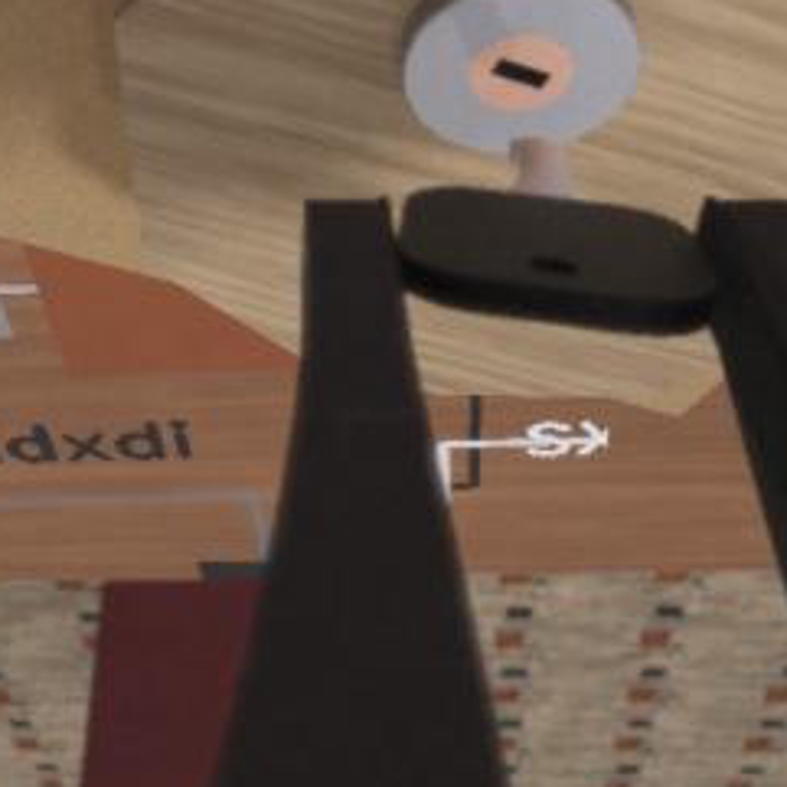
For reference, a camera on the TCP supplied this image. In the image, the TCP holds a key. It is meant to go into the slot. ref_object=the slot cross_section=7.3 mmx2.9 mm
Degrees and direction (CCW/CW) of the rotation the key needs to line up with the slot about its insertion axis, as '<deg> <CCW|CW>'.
21 CW
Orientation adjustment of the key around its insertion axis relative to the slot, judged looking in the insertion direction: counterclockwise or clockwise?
clockwise
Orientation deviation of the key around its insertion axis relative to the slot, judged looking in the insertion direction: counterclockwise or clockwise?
counterclockwise
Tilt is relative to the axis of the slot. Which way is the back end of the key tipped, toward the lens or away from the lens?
Toward the lens
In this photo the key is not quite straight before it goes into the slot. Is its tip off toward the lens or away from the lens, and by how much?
Away from the lens, 33°
